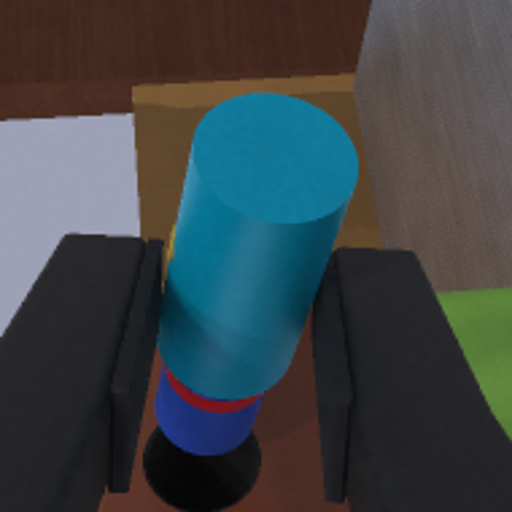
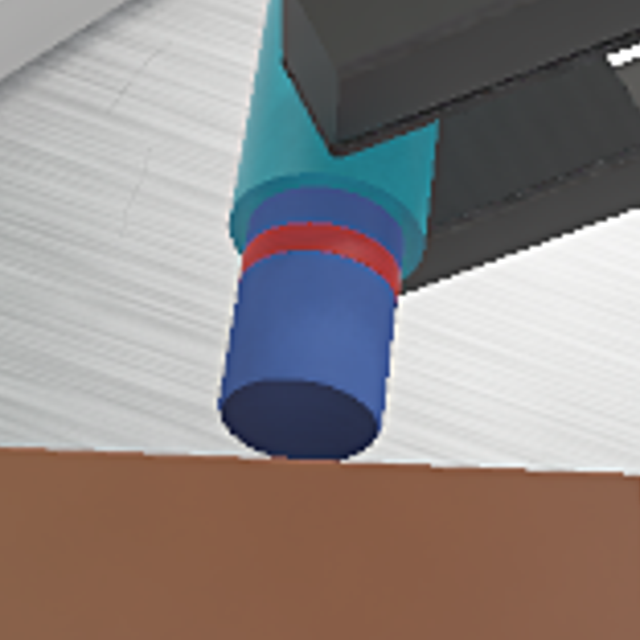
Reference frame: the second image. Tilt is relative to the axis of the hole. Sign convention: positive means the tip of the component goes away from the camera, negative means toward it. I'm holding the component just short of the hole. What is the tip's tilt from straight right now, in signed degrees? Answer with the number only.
-7

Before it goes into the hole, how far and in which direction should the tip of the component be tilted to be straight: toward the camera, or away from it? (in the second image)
7° away from the camera

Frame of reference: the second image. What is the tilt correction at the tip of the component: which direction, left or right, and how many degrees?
Right, 5°

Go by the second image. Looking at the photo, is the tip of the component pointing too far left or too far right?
It's pointing too far left.

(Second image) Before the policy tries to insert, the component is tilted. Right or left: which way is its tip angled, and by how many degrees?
Left, 5 degrees

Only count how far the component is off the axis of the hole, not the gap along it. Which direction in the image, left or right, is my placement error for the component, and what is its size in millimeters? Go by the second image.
Left, 1.8 mm

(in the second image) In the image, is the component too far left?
Yes
